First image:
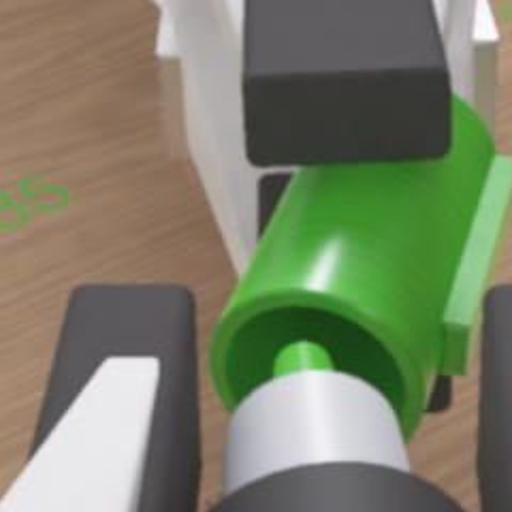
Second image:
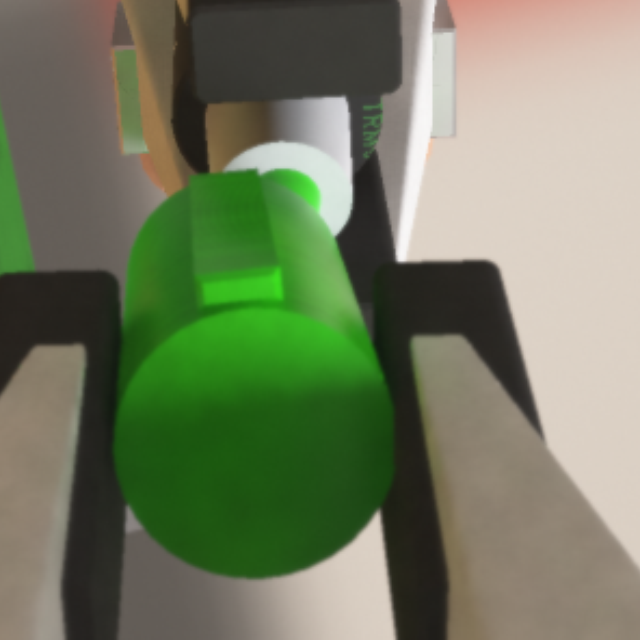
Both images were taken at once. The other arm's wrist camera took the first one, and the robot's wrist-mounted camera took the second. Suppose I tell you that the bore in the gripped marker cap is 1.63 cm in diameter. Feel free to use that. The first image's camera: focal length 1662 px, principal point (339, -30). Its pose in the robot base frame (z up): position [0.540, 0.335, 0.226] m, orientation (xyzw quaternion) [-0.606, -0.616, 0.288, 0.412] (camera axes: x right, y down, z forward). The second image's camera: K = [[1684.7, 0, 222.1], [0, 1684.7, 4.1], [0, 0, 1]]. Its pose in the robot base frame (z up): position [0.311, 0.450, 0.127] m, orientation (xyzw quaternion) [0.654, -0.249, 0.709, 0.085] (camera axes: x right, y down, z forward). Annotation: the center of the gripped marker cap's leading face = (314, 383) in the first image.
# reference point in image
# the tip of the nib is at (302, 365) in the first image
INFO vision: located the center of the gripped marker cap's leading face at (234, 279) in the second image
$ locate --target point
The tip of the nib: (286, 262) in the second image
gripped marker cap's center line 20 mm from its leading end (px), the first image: (368, 249)
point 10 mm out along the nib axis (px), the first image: (294, 295)
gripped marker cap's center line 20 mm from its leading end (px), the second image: (244, 357)
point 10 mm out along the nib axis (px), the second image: (291, 331)
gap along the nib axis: 0.4 cm
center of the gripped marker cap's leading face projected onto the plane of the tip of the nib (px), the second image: (234, 253)
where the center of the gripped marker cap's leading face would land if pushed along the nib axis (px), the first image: (318, 411)
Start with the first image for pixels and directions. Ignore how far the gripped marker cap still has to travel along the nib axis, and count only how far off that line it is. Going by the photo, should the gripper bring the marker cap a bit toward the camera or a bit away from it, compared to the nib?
A bit toward the camera, 5 mm.
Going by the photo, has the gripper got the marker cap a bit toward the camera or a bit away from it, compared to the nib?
A bit away from the camera, 5 mm.
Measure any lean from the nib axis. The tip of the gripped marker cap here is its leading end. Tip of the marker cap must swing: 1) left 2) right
2
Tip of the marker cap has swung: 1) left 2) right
1
